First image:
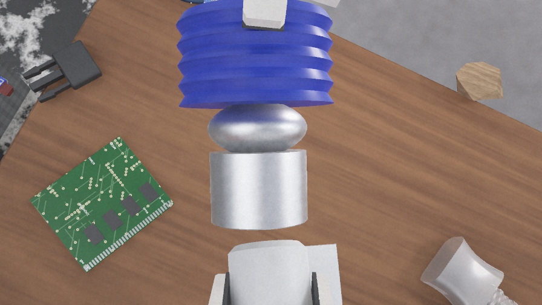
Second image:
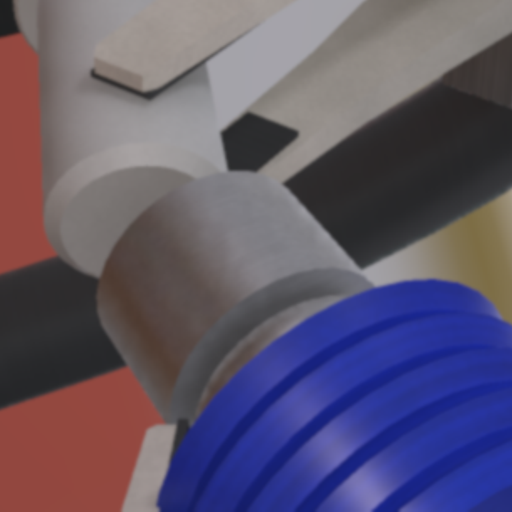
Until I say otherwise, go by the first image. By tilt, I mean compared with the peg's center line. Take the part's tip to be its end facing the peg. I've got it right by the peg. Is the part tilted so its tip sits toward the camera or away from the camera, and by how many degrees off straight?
Tip away from the camera, 20.2°
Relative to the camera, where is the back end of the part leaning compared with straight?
Toward the camera
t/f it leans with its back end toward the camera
true
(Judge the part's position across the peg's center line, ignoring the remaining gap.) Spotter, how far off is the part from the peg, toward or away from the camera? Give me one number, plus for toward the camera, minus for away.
+7 mm
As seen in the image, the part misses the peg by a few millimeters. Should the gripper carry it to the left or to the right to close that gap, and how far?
To the right, 2 mm
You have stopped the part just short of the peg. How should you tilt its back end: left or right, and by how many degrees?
Left, 3.0°
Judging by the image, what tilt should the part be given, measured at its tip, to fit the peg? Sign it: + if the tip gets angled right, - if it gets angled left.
3.0°
